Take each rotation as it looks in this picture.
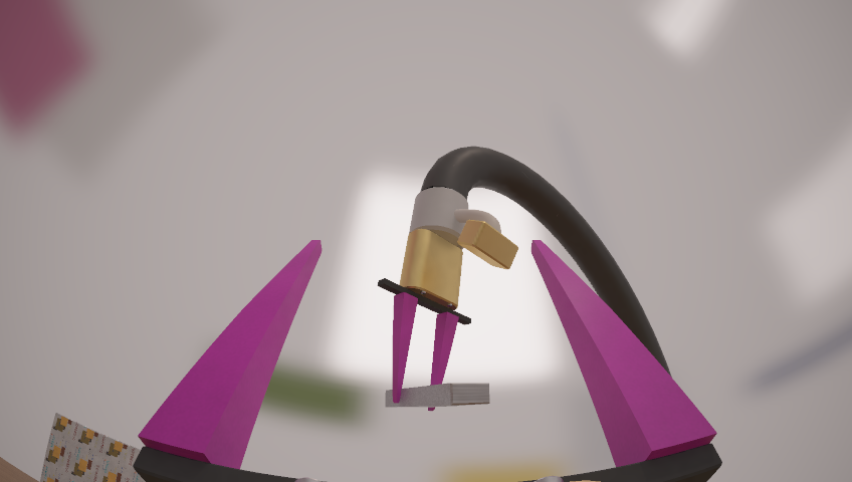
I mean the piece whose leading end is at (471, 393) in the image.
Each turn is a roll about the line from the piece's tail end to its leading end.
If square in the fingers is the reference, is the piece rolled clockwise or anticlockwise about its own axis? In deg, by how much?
anticlockwise, 10 degrees

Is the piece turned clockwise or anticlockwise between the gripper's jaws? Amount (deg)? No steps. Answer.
anticlockwise, 10 degrees
